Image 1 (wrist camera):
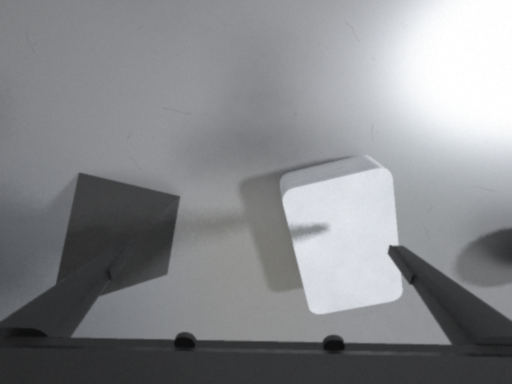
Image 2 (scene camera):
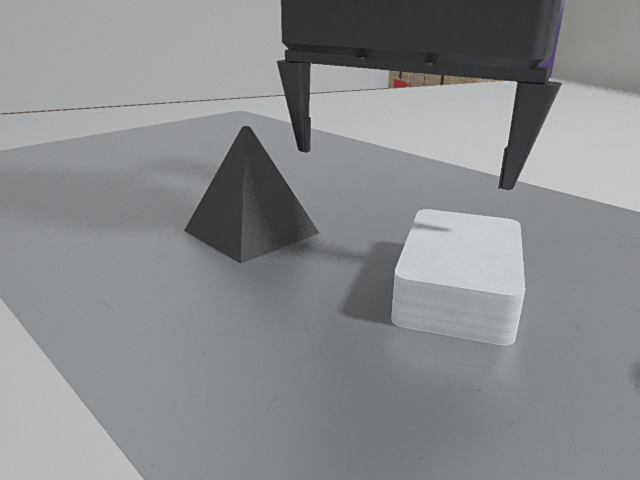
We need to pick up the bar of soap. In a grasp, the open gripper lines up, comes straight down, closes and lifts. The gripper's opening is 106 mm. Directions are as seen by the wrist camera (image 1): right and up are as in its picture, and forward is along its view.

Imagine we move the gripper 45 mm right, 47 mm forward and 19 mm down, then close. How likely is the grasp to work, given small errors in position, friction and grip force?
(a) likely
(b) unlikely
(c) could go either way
a

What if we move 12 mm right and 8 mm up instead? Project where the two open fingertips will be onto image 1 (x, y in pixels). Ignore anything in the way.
(161, 227) and (416, 230)

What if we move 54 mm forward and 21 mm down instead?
(172, 263) and (346, 266)

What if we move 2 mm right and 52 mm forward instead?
(173, 229) and (349, 231)
